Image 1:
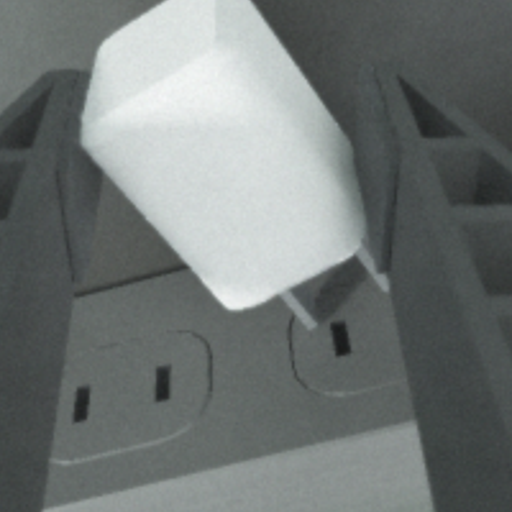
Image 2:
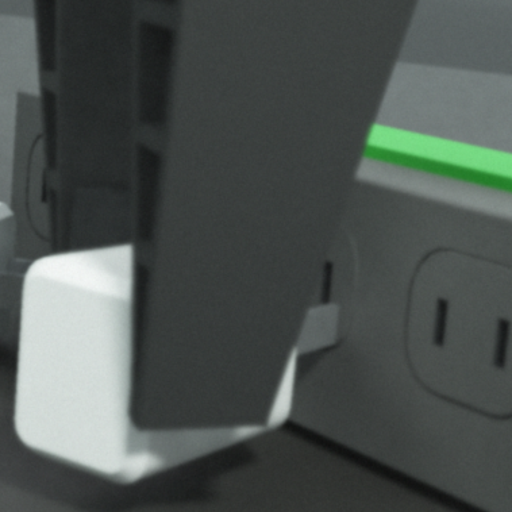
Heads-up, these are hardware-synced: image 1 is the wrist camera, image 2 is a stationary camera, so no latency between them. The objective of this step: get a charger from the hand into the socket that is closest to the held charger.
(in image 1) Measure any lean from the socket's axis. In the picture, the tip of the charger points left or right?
right

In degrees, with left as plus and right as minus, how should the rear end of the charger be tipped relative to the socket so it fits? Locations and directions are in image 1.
-17°

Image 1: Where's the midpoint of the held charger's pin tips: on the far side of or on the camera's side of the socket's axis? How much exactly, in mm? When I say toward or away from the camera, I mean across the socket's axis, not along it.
far side, 5.8 mm

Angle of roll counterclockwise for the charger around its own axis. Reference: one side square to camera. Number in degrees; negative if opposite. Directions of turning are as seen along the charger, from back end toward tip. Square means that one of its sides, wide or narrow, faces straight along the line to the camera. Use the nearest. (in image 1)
-19

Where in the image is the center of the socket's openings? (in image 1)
[383, 327]

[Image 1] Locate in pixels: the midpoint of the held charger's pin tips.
[349, 296]

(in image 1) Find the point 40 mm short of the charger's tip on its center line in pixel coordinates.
[194, 100]

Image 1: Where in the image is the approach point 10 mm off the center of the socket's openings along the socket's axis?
[368, 276]

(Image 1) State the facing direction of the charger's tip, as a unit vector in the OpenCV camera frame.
[0.54, 0.69, 0.47]

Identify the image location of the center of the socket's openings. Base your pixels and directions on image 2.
[302, 274]

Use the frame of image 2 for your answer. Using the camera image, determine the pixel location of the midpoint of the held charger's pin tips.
[301, 314]

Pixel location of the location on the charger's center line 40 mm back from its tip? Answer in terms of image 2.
[125, 360]

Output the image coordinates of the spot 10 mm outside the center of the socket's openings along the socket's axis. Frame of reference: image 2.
[251, 277]

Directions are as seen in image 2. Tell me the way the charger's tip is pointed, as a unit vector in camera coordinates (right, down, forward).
[0.42, -0.12, 0.90]

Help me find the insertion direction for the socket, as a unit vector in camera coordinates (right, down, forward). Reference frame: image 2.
[0.66, -0.04, 0.75]

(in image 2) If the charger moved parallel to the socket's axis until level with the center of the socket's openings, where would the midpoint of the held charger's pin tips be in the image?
[312, 313]

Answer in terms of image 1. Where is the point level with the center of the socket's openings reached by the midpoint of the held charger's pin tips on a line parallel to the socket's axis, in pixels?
[352, 306]

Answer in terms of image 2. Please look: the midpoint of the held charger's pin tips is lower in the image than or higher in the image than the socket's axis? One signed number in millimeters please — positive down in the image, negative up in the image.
6.5
